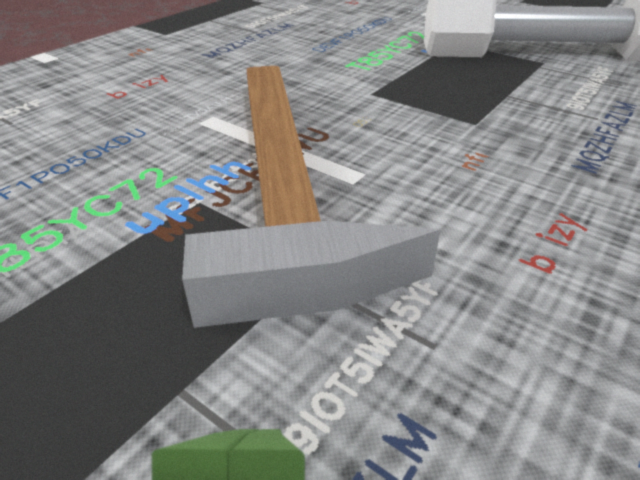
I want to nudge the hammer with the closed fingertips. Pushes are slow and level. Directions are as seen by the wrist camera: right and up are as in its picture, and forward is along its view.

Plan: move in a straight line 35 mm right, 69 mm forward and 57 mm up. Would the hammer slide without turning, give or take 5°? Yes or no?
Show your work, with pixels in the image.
The push goes from (260, 451) to (365, 239).
In the image, it goes mostly up.
The center of mass is at (289, 250). Projected to the push's height, it's at (290, 261).
The push's line passes right of the center of mass.
Pushing up, right of the center of mass, turns it counterclockwise.
Answer: No
